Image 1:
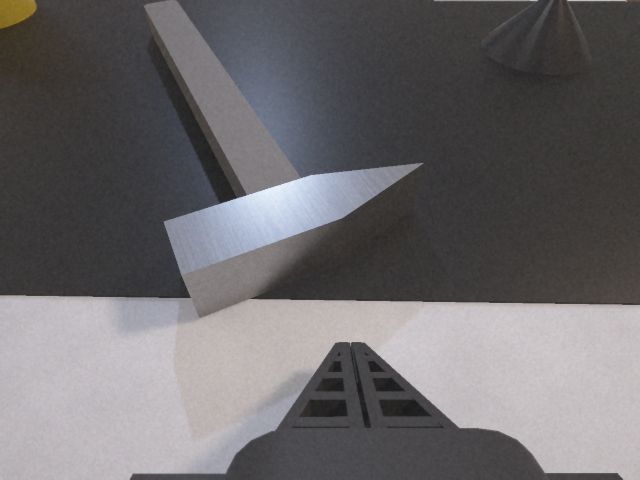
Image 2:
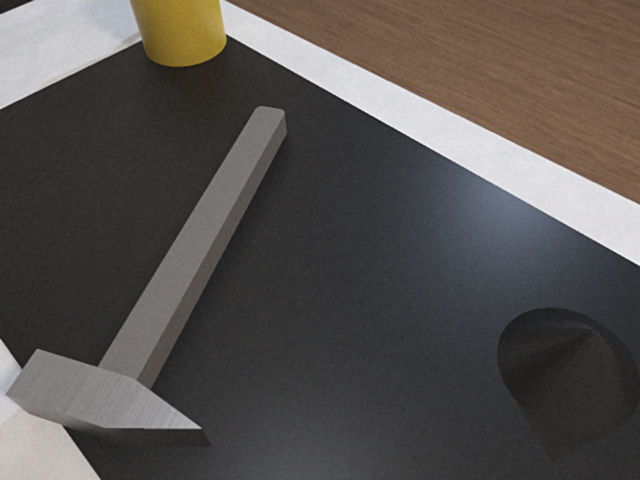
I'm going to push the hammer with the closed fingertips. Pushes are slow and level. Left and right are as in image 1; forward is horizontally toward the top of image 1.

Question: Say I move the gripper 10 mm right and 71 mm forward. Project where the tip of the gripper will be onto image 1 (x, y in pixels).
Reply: [364, 206]

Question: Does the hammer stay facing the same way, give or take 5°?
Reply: No.
